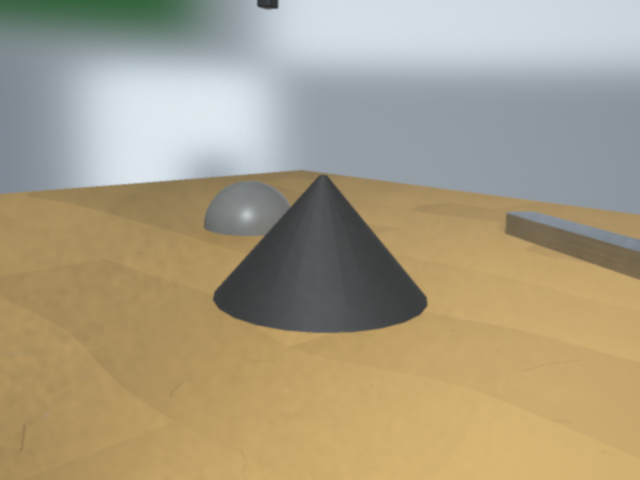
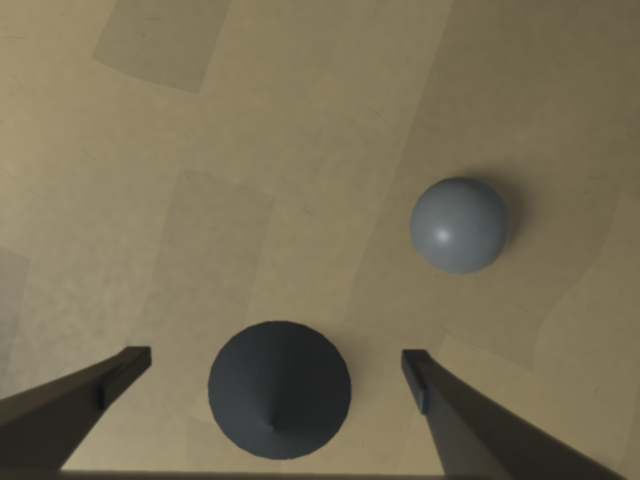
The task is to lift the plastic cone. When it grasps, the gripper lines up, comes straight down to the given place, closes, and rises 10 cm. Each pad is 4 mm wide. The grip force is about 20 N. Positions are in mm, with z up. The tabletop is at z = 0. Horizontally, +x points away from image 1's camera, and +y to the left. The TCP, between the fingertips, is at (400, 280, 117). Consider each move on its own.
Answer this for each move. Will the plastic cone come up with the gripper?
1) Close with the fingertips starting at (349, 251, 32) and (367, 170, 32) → No
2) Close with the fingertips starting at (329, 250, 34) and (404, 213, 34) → No
